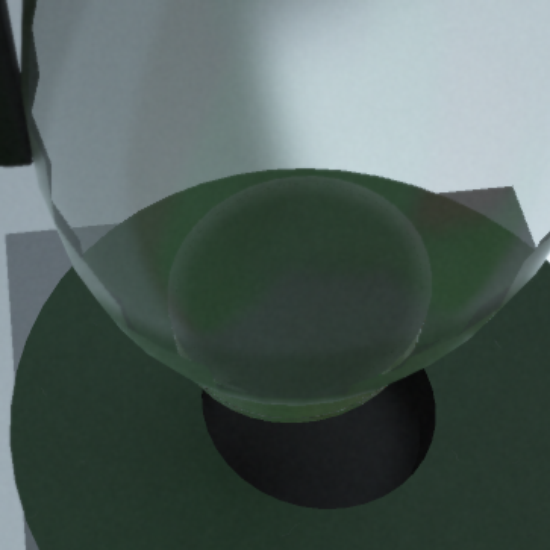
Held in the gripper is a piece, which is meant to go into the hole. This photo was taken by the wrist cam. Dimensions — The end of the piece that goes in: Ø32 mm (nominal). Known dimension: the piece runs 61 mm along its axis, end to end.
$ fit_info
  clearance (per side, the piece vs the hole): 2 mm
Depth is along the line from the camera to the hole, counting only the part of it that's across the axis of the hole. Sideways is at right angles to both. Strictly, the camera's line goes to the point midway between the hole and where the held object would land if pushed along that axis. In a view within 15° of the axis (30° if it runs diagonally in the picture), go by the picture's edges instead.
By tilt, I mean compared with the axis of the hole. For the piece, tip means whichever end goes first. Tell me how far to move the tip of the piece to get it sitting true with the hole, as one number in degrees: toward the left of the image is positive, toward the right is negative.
7°
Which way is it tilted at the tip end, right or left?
right
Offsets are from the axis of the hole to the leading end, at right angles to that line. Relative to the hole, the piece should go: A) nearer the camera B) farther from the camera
A
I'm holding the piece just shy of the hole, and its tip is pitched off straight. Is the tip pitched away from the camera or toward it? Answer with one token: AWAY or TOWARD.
AWAY
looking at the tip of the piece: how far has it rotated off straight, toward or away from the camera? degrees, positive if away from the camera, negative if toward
+7°
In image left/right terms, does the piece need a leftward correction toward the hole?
No
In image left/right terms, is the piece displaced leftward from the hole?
Yes
